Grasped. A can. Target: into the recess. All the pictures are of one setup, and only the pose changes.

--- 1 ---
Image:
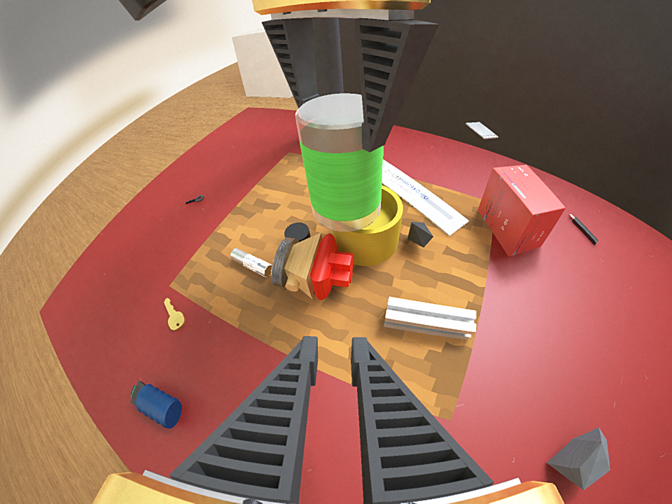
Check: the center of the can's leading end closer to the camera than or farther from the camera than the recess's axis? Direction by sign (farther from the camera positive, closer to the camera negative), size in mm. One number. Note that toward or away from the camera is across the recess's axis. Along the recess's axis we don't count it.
-15.9

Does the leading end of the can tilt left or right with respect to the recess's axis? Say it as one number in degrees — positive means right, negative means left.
0
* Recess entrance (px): (365, 205)
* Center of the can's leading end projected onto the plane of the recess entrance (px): (347, 217)
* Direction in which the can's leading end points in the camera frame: [0.08, 0.60, 0.80]

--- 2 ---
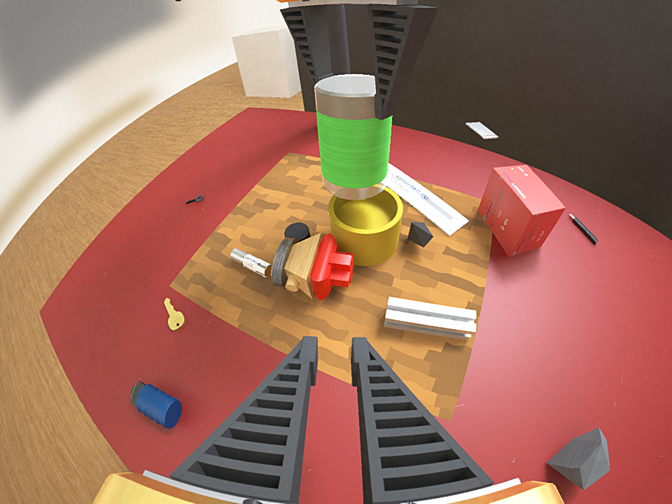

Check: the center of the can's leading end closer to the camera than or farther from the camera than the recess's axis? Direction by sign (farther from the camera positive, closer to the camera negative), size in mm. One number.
13.6

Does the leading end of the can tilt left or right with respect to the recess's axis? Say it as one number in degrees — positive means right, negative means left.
-2
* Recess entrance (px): (365, 205)
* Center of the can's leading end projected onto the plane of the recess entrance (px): (355, 196)
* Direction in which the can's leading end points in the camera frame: [0.04, 0.63, 0.78]

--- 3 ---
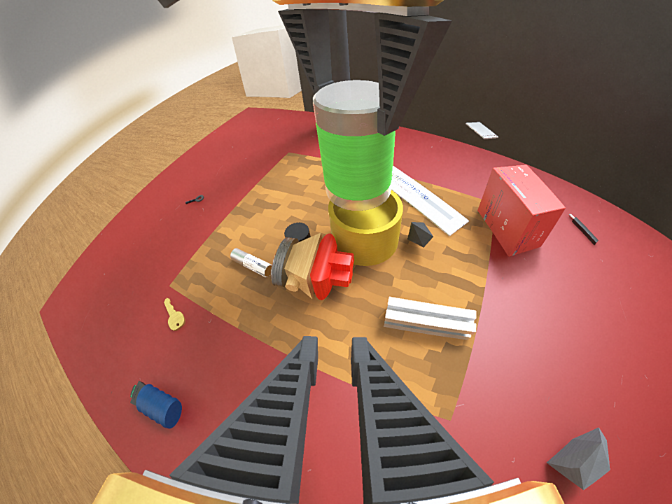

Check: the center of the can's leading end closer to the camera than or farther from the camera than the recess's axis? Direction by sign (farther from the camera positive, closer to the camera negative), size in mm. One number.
5.5

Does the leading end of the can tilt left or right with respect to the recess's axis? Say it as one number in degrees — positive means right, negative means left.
0
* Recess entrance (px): (365, 205)
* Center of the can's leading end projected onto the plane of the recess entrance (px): (358, 201)
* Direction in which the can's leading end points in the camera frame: [0.08, 0.55, 0.83]

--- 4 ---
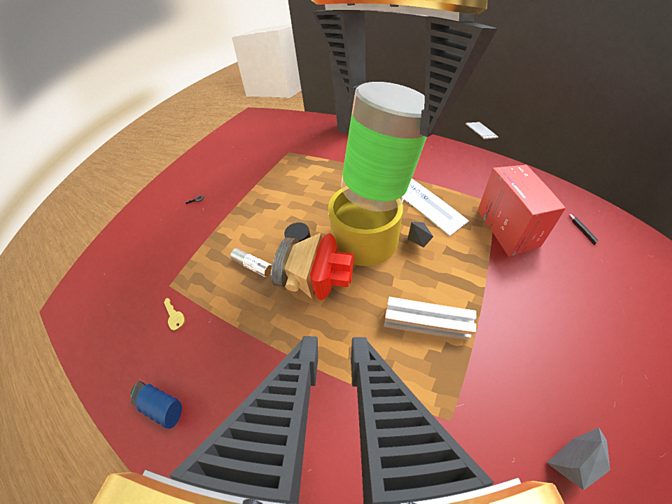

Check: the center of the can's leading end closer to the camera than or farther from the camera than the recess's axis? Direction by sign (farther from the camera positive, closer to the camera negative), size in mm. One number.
6.0

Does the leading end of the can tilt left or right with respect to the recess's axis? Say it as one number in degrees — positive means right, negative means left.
-10
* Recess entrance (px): (365, 205)
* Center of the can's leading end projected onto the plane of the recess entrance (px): (372, 201)
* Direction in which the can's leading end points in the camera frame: [-0.10, 0.56, 0.82]

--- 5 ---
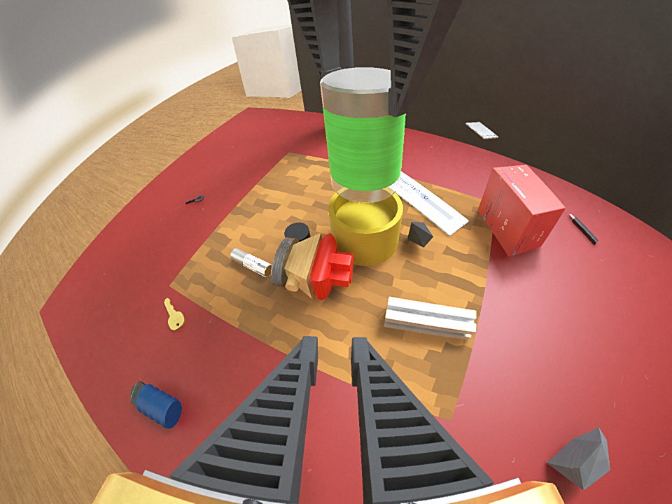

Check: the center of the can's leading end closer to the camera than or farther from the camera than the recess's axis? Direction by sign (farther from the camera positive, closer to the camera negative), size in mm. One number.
0.0

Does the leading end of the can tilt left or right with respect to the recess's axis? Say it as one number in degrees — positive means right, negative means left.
0
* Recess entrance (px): (365, 205)
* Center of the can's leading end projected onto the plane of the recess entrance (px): (365, 205)
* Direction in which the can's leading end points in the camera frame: [0.08, 0.60, 0.80]
